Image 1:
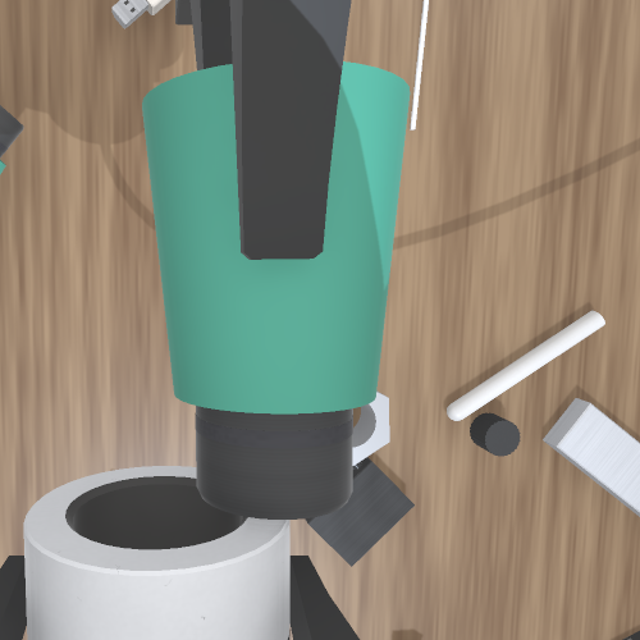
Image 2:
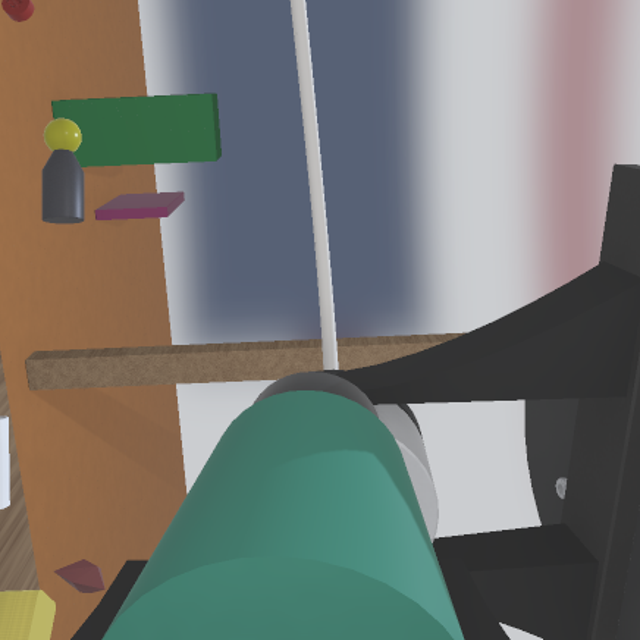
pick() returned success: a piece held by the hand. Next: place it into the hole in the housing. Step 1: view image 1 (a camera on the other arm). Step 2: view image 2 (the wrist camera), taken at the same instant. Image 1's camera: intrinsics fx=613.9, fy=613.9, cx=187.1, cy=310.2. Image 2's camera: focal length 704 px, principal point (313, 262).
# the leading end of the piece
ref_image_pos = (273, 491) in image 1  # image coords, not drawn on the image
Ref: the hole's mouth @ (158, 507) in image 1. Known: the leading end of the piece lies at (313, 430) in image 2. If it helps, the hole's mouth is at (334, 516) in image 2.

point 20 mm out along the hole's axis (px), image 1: (156, 372)
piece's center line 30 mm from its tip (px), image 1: (272, 296)
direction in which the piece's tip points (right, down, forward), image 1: [0.01, 1.00, 0.05]
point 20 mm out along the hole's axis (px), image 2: (335, 595)
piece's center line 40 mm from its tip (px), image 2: (296, 593)
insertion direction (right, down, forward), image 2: [0.02, -0.26, 0.96]
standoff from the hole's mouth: 0 mm
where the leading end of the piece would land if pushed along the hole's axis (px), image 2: (313, 429)
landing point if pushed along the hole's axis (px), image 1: (273, 494)
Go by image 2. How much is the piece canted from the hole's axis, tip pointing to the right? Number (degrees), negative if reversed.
2
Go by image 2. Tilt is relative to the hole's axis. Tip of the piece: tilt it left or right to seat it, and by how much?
Left by 2°
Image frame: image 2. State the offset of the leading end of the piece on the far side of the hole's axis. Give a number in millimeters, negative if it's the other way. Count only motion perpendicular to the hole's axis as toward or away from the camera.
-18
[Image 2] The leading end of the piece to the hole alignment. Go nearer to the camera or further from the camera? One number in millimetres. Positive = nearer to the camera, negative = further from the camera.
-18
